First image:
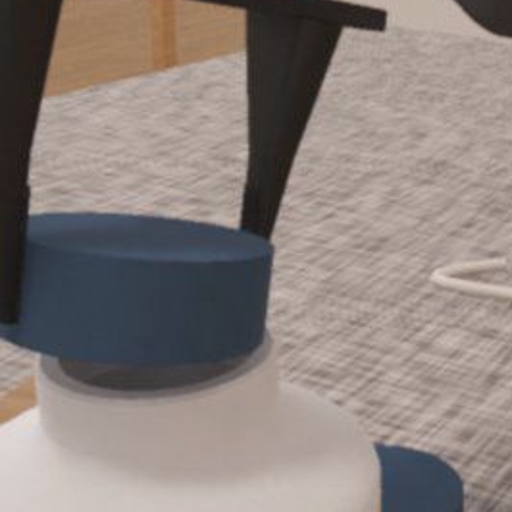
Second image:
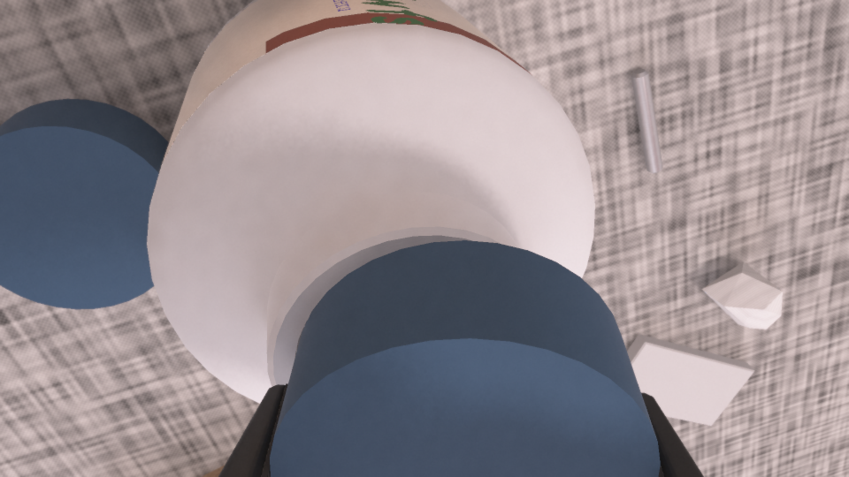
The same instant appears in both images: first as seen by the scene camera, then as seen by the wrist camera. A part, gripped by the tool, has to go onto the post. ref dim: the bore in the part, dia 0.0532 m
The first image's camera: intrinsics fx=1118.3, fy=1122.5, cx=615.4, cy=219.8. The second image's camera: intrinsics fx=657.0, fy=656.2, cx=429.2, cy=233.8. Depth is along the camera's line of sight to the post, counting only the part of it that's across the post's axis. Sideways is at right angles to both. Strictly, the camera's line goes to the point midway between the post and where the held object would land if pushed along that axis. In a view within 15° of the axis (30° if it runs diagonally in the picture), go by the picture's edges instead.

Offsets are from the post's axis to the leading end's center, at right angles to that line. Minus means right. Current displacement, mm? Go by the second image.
-6.4 mm
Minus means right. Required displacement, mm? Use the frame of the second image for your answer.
6.4 mm
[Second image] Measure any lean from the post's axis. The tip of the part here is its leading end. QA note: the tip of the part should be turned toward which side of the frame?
Left
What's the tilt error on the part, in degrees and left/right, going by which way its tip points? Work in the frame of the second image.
13° right
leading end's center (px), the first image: (134, 331)
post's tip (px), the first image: (160, 347)
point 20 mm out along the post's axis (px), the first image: (155, 267)
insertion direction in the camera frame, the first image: [-0.08, 0.94, 0.33]
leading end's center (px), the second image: (459, 373)
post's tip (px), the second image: (415, 356)
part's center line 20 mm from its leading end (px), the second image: (462, 470)
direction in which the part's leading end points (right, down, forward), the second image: [0.02, -0.55, 0.84]
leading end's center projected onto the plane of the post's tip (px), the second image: (451, 349)
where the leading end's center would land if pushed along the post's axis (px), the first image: (136, 357)
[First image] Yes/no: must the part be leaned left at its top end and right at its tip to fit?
yes
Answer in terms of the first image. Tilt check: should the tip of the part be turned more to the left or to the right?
right
